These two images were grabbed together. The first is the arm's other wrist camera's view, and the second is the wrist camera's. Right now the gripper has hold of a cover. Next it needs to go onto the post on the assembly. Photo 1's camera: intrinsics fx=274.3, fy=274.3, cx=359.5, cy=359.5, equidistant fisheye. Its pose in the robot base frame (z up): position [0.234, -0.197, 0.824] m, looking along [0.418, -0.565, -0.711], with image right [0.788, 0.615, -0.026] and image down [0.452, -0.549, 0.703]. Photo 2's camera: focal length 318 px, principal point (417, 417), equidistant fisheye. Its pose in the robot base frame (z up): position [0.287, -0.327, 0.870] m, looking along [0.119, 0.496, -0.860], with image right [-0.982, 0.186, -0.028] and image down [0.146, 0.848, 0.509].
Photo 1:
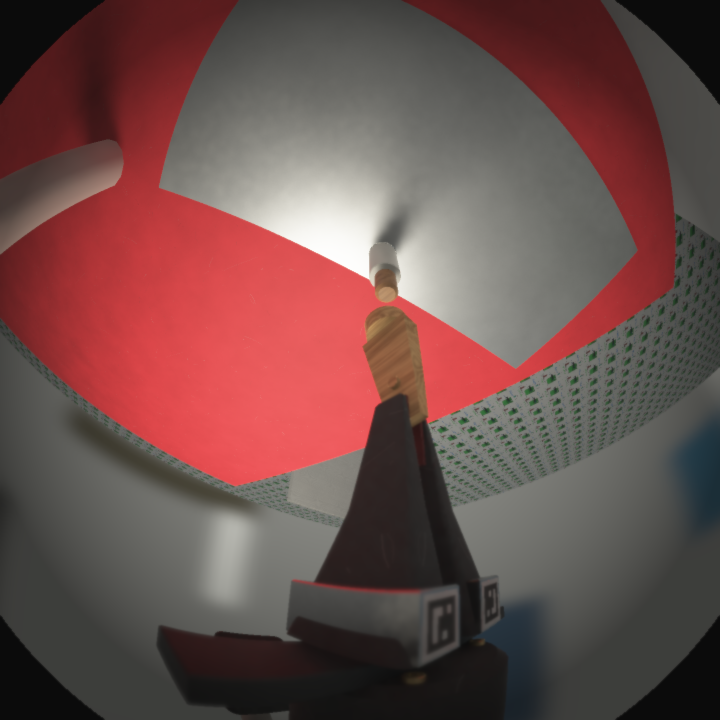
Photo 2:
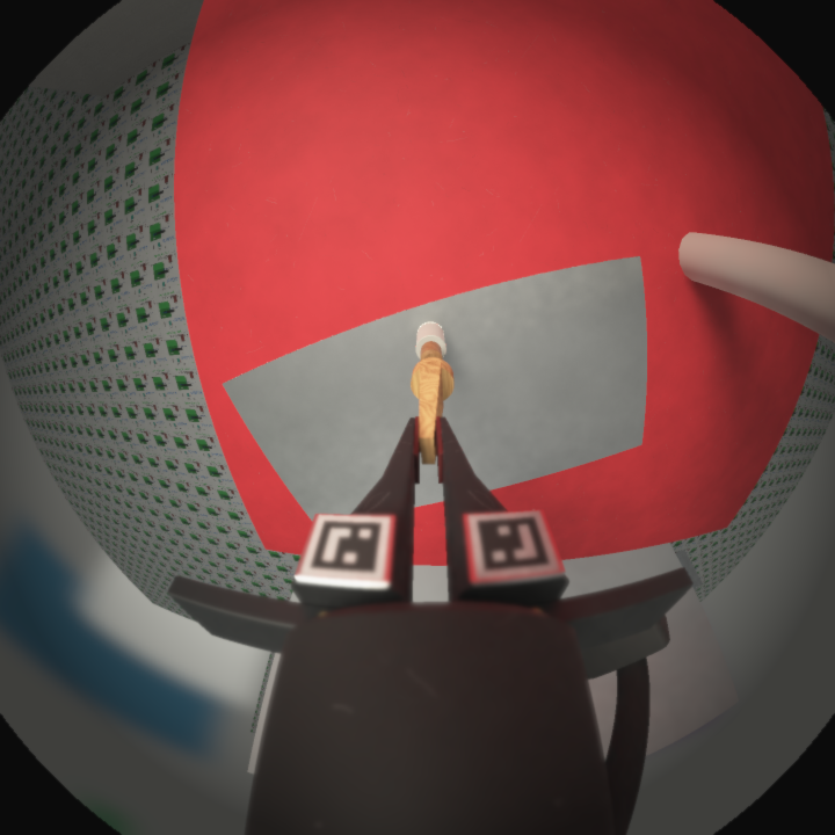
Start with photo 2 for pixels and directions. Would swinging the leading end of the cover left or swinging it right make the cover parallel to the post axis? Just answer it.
left

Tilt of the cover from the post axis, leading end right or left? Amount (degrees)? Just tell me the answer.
right, 3 degrees

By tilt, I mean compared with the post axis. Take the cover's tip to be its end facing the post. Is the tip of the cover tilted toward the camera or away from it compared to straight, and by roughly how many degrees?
Toward the camera, 5°

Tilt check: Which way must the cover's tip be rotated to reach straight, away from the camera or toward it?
The tip must be rotated 5° away from the camera.

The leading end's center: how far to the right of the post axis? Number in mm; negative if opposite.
+1

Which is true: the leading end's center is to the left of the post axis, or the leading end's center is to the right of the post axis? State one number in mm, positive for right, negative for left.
+1

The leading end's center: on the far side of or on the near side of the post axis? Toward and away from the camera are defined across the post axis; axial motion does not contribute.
near side

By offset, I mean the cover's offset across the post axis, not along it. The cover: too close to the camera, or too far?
Too close
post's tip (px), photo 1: (386, 294)
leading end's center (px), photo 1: (386, 323)
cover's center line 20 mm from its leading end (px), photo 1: (392, 348)
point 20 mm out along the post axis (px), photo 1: (388, 313)
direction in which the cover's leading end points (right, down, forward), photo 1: [-0.07, -0.68, 0.73]
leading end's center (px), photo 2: (432, 376)
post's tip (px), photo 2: (431, 361)
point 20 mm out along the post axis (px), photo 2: (431, 373)
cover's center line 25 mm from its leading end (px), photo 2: (431, 400)
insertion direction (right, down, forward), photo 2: [0.03, -0.51, 0.86]
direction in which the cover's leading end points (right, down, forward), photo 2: [0.07, -0.58, 0.81]
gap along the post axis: 28 mm
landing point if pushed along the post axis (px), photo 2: (432, 358)
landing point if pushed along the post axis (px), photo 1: (383, 295)
